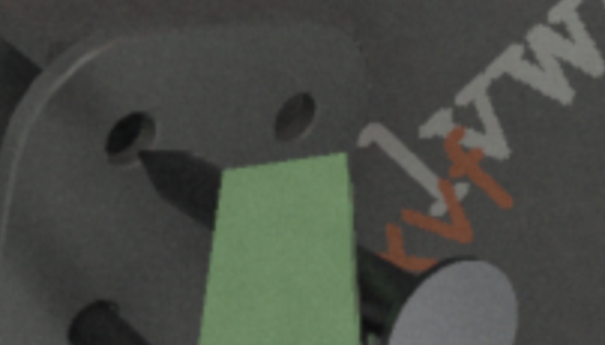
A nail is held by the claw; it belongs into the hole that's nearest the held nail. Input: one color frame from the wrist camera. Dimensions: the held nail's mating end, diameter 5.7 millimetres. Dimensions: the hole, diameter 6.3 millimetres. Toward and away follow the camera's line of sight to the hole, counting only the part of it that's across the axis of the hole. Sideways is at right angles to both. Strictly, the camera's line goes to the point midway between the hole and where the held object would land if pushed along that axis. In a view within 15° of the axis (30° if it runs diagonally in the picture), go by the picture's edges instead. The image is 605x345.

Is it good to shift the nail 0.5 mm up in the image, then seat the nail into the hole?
Not yet. Tilt the nail's back end 4° down in the image and 14° away from the camera, pivoting on its leading end. Then make that move, and slide it straight in.
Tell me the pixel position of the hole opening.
[133, 140]
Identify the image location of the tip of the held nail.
[140, 153]
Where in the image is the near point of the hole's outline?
[116, 127]
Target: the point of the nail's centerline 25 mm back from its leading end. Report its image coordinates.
[271, 231]
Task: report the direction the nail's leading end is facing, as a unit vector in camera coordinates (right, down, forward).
[-0.58, -0.25, 0.77]
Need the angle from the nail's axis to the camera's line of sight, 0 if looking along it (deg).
32
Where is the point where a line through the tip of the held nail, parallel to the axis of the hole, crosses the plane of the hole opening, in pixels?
[128, 143]
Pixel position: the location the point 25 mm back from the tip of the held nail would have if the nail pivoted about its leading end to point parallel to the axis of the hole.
[294, 278]
